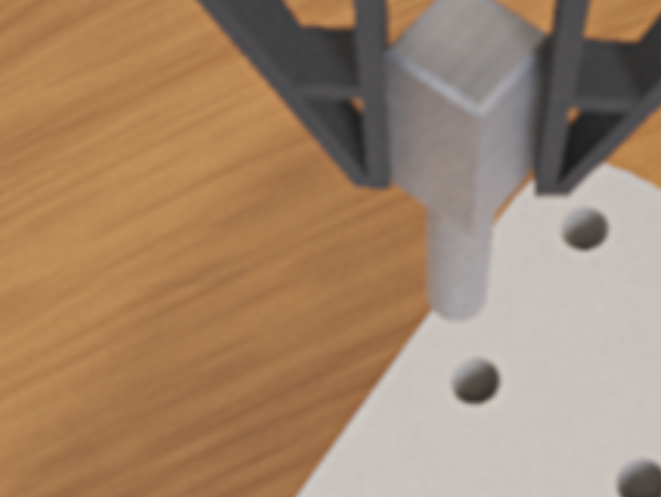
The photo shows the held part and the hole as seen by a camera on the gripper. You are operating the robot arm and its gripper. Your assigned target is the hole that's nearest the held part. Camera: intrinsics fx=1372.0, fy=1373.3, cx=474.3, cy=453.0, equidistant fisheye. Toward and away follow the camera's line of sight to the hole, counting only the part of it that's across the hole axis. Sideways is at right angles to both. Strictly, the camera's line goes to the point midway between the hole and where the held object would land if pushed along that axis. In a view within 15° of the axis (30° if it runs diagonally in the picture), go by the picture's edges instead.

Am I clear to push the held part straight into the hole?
Not yet. Swing the held part's top 9.9° to the left and 4.4° away from the viewer, pivoting on its tip. Move the held part 2 mm to the left and 3 mm away from the viewer. Then slide it straight in.

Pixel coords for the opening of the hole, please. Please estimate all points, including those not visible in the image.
(475, 381)

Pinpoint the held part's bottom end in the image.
(457, 294)

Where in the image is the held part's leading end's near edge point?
(468, 320)

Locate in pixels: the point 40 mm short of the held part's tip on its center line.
(466, 91)

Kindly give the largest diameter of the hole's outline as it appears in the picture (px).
51 px

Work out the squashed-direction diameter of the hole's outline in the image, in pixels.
47 px

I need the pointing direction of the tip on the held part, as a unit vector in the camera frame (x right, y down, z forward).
[-0.03, 0.30, 0.95]

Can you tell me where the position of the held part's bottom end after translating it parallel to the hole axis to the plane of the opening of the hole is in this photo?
(499, 395)
